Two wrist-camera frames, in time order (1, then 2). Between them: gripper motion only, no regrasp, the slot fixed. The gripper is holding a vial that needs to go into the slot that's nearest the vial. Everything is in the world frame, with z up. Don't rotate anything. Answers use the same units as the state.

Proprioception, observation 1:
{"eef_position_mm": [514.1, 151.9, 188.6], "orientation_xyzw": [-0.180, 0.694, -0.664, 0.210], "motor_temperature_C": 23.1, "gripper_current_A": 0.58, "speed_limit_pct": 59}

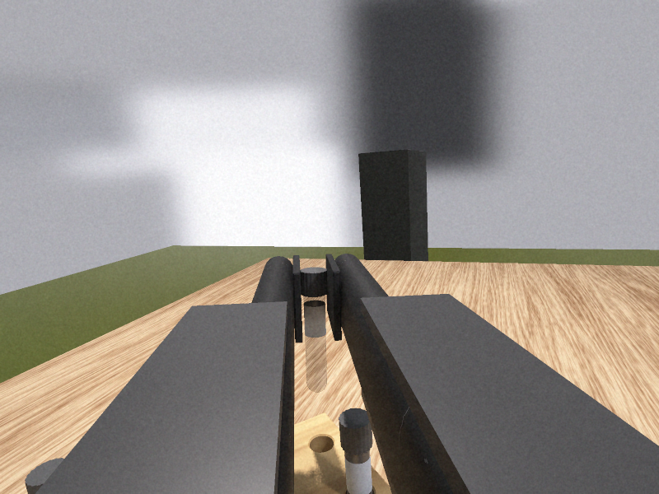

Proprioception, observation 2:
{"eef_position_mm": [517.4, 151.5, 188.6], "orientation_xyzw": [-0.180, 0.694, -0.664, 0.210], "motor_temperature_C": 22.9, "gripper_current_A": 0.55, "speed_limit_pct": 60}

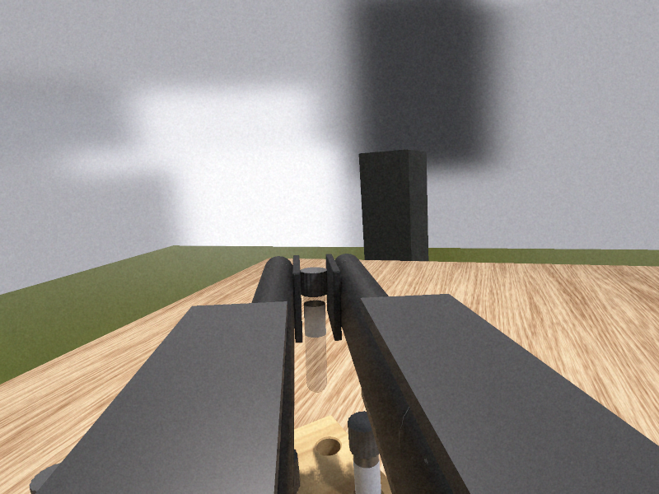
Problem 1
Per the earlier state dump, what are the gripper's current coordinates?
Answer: [517.4, 151.5, 188.6]

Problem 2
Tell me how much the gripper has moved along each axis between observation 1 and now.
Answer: [3.3, -0.4, 0.0]
